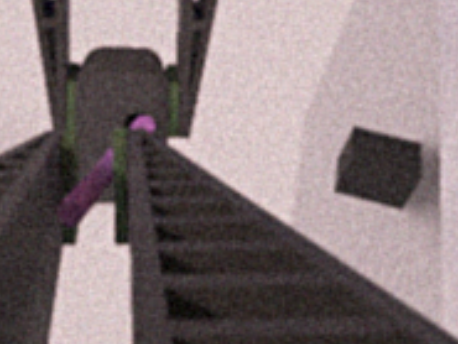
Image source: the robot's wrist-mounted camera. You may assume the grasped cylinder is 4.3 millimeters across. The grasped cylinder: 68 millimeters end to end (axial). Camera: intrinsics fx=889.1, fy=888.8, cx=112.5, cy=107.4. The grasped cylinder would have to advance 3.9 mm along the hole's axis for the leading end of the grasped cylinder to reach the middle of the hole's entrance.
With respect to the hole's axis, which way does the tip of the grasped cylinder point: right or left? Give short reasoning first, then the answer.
Tip at (144, 125)
50 mm back along its center line: (96, 183)
If it were straight, that would be at (151, 181)
The difference has a component of 55.6 px left
At about 5.73 px/mm, that's 55.6 / 5.73 = 9.7 mm
Its rear end leans asin(9.7 / 50) = 11° that way, so its tip points right
Answer: Right
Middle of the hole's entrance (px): (135, 124)
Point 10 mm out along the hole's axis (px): (136, 133)
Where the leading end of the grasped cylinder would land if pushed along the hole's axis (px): (144, 121)
